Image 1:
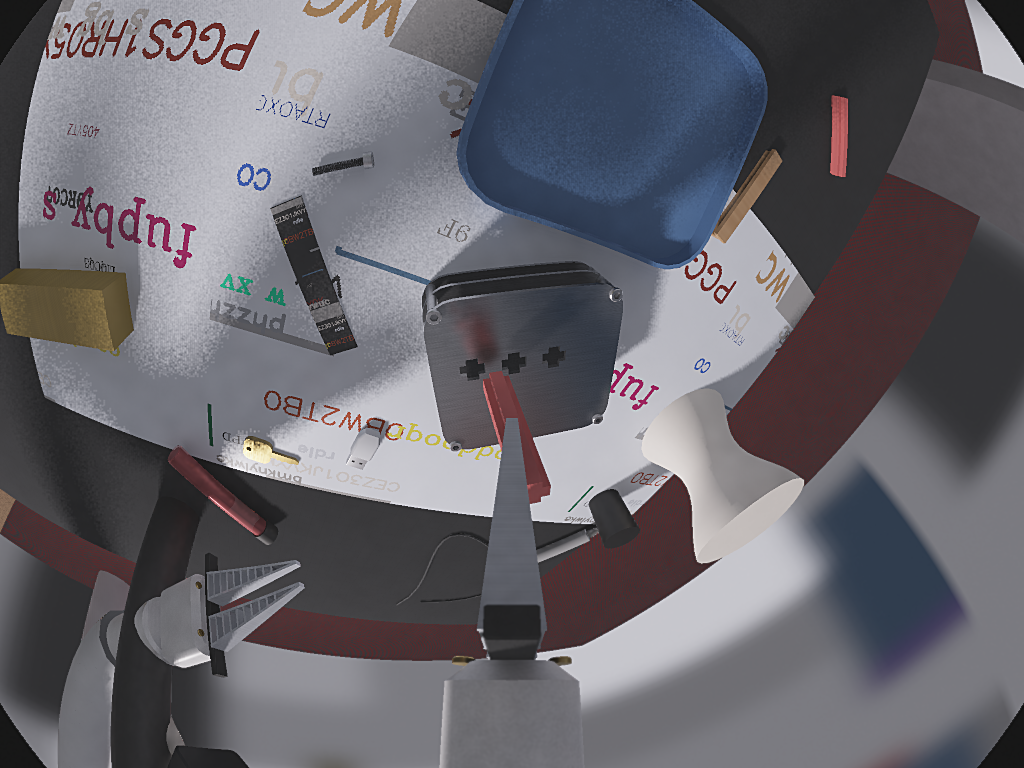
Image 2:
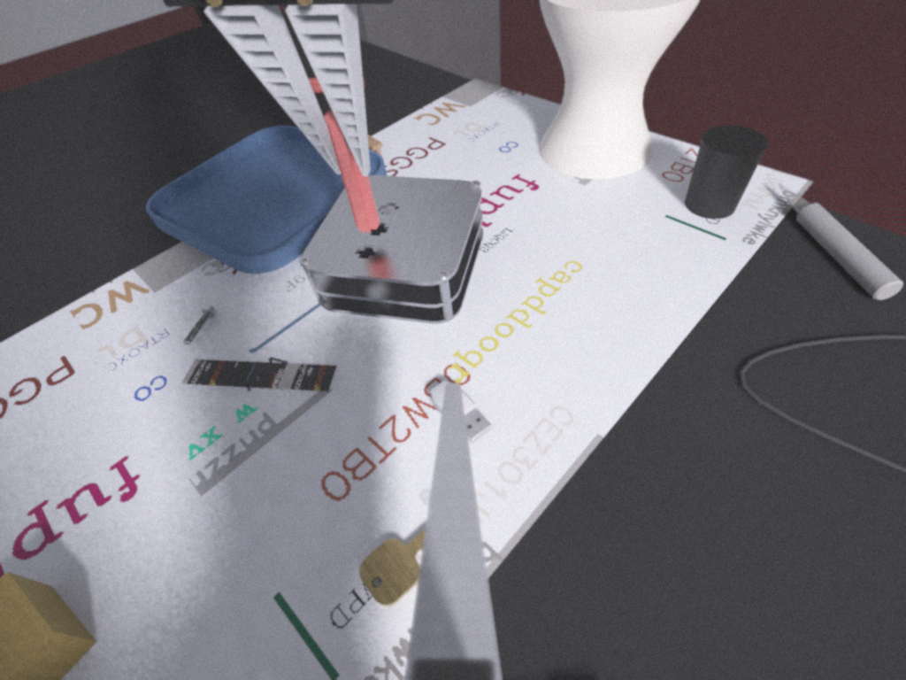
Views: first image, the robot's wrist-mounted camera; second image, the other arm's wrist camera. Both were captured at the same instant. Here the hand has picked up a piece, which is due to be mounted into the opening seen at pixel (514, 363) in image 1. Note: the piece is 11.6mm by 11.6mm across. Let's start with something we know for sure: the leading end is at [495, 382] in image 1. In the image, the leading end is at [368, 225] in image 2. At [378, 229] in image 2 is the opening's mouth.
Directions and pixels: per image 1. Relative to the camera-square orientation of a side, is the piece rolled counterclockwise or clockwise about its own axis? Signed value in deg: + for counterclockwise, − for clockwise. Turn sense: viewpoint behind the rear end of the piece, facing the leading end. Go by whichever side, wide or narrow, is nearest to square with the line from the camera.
-13
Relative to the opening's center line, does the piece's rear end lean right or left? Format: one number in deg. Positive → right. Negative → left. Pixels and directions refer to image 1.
0
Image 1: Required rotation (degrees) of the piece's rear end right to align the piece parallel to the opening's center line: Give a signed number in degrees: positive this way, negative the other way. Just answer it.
0
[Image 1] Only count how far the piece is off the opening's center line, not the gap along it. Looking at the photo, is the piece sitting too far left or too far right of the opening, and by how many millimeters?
Too far left, 10.9 mm
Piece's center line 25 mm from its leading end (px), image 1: [508, 420]
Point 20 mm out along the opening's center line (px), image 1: [525, 389]
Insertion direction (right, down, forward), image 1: [-0.23, -0.60, 0.77]
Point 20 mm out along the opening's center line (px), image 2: [370, 199]
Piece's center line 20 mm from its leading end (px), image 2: [359, 193]
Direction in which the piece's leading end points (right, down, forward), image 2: [0.08, 0.63, 0.77]
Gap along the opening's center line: 11.1 mm
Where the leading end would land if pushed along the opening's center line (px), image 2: [372, 241]
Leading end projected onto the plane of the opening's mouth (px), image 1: [491, 368]
